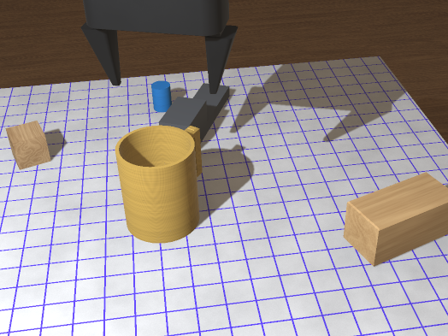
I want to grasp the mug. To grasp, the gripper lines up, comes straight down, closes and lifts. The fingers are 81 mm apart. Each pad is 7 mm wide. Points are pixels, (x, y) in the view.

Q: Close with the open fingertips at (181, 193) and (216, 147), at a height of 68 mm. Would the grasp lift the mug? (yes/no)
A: no
